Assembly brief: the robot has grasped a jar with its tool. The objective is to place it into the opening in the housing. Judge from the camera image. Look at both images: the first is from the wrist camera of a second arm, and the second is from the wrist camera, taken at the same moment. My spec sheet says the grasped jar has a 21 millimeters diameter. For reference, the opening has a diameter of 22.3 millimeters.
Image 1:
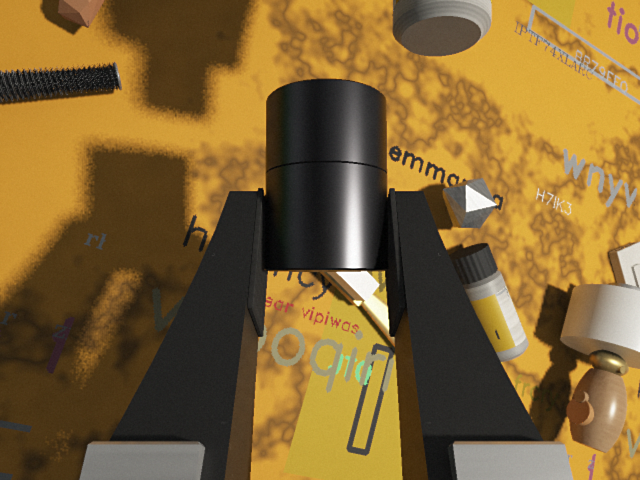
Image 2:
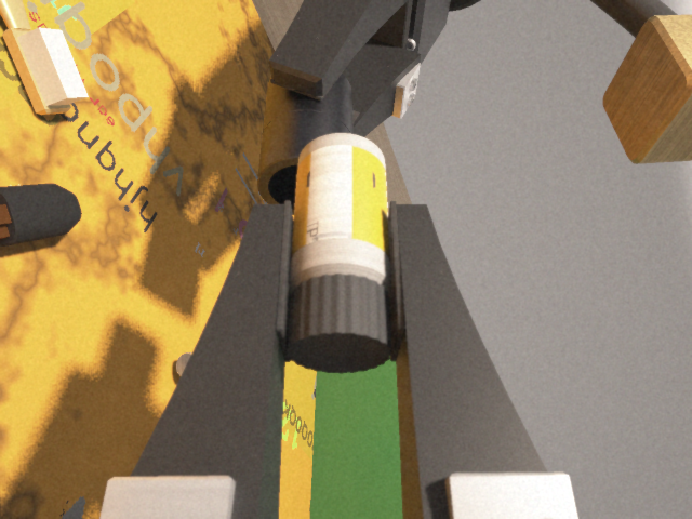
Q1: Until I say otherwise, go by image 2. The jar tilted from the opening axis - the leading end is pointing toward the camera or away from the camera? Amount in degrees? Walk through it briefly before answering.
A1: If it were straight, the jar would be seen about 48° from end-on
It's seen about 46° from end-on
Its back end leans 48 - 46 = 2° toward the camera, so its leading end points away from the camera
Final answer: Away, 2°
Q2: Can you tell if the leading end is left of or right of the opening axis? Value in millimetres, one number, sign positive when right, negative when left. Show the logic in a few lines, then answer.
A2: Leading end at (341, 159), opening at (306, 189)
Gap along the axis ≈ 10.6 mm
Pushed straight in, it lands at (341, 127)
Its miss has a component of 34.1 px right
Scale that way ≈ 3.63 px/mm
Offset = 34.1 / 3.63 = 9.4 mm
Final answer: 9.4
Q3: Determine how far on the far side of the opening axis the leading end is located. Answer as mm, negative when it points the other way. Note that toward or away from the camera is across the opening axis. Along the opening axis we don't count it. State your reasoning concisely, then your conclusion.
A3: Image 2: leading end at (341, 159), opening at (306, 189)
Image 1: leading end at (440, 37), opening at (326, 102)
Let g be the gap along the axis, d the offset away from image 2's camera, and s the offset to the right in image 2
s ≈ 9.4 mm
In image 2 it looks -7.7 mm out along the axis: 0.78 g + 0.62 d - 0.02 s = -7.7
In image 1 it looks 25.0 mm across the axis (right is positive): -1.0 d - 0.05 s = 25.0
Solving: g = 10.6 mm, d = -25.5 mm
Final answer: -25.5
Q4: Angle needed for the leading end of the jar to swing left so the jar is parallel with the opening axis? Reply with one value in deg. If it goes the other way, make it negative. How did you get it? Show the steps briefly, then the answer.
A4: Leading end at (341, 159)
50 mm back along its center line: (339, 351)
If it were straight, that would be at (342, 355)
The difference has a component of 3.3 px left
At about 5.19 px/mm, that's 3.3 / 5.19 = 0.6 mm
Its back end leans asin(0.6 / 50) = 1° that way, so its leading end points right
Final answer: 1
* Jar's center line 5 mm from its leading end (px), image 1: (440, 16)
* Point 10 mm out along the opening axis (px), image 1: (326, 62)
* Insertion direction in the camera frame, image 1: [0.00, 1.00, -0.08]
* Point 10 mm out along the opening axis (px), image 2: (304, 217)
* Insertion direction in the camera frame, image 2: [-0.01, -0.86, 0.51]
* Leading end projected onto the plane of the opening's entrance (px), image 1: (441, 84)
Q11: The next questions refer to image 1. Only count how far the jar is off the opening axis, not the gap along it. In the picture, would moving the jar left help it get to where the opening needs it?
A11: Yes
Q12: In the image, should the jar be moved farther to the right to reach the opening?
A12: No
